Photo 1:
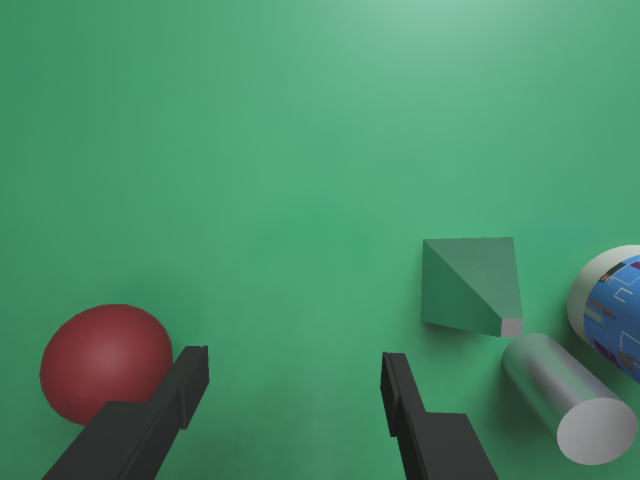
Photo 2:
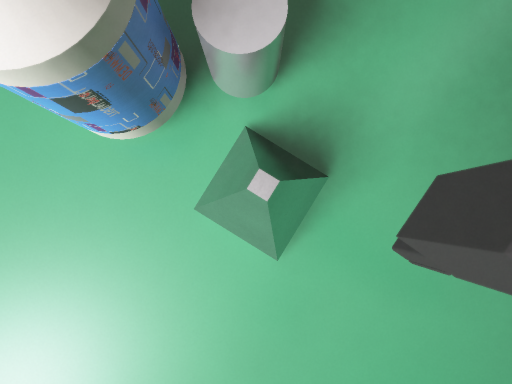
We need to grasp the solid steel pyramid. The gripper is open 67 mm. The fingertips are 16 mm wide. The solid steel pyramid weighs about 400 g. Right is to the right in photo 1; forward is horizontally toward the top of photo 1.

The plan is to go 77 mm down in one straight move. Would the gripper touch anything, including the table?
Yes
